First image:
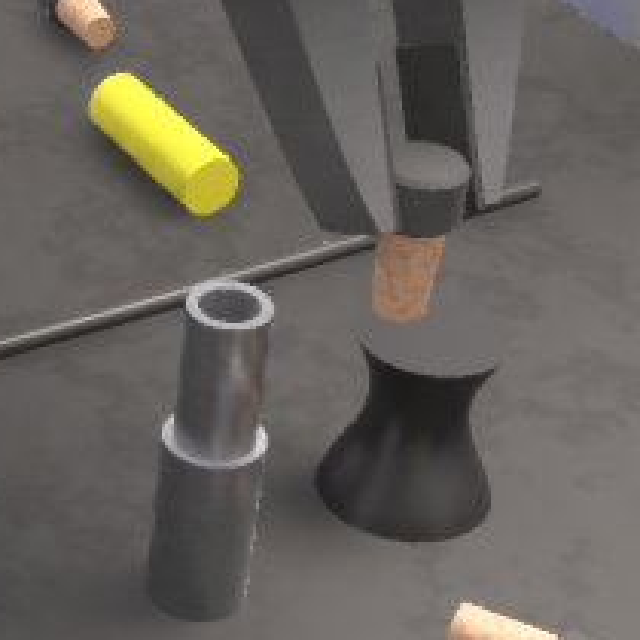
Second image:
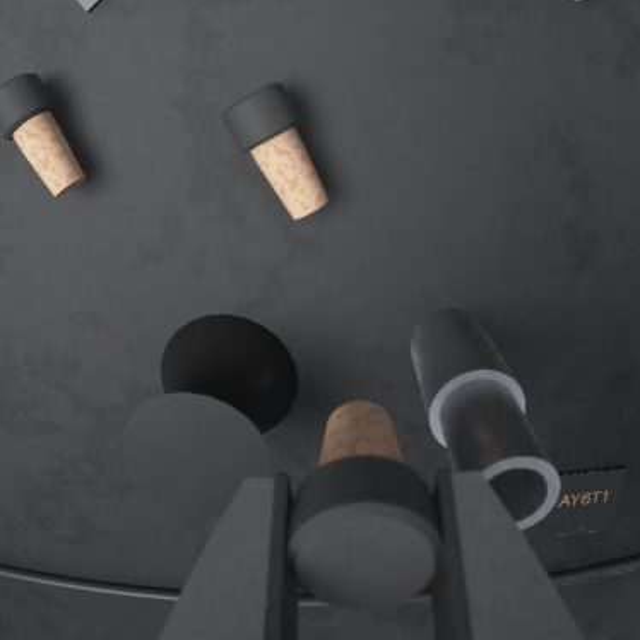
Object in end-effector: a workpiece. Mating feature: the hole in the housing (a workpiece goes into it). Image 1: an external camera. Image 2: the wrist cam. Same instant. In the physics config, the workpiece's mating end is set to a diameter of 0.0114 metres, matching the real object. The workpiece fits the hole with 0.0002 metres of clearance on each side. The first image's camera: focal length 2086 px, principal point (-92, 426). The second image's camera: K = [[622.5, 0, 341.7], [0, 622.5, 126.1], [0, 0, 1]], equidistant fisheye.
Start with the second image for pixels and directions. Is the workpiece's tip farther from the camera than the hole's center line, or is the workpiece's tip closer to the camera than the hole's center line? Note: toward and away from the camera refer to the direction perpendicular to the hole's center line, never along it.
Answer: Closer
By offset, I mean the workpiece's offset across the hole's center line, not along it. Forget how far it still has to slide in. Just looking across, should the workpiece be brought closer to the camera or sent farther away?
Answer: farther away
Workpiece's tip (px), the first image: (398, 307)
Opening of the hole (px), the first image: (230, 305)
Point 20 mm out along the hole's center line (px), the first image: (241, 209)
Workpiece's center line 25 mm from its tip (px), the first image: (419, 185)
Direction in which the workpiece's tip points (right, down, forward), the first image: [-0.01, 0.80, 0.59]
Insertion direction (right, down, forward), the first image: [-0.01, 0.80, 0.59]
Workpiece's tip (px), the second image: (359, 428)
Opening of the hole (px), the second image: (513, 496)
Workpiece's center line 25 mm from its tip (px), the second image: (364, 538)
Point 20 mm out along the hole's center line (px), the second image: (546, 576)
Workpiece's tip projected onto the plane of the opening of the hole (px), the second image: (359, 419)
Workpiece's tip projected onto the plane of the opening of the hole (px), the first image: (395, 320)
